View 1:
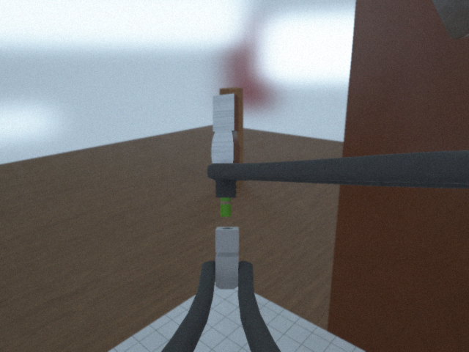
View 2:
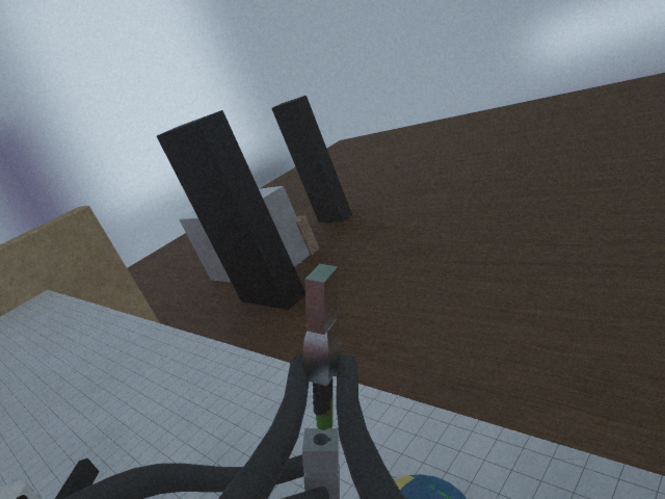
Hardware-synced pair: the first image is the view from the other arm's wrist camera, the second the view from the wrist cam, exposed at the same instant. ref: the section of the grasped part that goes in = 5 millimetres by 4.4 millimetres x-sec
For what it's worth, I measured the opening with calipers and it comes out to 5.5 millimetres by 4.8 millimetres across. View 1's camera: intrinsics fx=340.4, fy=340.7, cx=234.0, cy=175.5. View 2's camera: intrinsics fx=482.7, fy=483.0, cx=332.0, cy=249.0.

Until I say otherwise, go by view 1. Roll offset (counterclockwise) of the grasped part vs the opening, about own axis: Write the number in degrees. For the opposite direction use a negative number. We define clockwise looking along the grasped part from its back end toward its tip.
-19
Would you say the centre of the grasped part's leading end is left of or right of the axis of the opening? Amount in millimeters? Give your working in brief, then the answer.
Tip at (225, 216), opening at (227, 228)
Gap along the axis ≈ 4.9 mm
Pushed straight in, it lands at (225, 228)
Its miss has a component of 1.6 px left
Scale that way ≈ 2.39 px/mm
Offset = 1.6 / 2.39 = 0.7 mm
Answer: 0.7 mm left
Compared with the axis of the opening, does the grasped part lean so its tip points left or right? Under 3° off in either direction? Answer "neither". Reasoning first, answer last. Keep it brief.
Tip at (225, 216)
50 mm back along its center line: (225, 98)
If it were straight, that would be at (225, 97)
The difference has a component of 0.2 px left
At about 2.35 px/mm, that's 0.2 / 2.35 = 0.1 mm
Its back end leans asin(0.1 / 50) = 0° that way
Answer: neither
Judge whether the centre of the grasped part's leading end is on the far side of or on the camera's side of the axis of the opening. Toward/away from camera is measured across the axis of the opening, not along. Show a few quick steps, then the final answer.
View 1: tip at (225, 216), opening at (227, 228)
View 2: tip at (323, 425), opening at (320, 439)
Let g be the gap along the axis, d the offset away from view 1's camera, and s the offset to the right in view 1
s ≈ -0.7 mm
In view 1 it looks 5.0 mm out along the axis: 0.99 g + 0.13 d = 5.0
In view 2 it looks 1.0 mm across the axis (right is positive): 1.0 d - 0.04 s = 1.0
Solving: g = 4.9 mm, d = 1.0 mm
Answer: Far side
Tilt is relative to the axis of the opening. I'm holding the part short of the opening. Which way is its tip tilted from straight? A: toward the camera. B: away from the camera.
A
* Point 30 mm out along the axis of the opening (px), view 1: (227, 156)
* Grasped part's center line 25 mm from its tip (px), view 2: (322, 356)
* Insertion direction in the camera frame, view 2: [0.03, 0.92, 0.40]
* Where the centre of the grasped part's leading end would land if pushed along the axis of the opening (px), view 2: (324, 437)
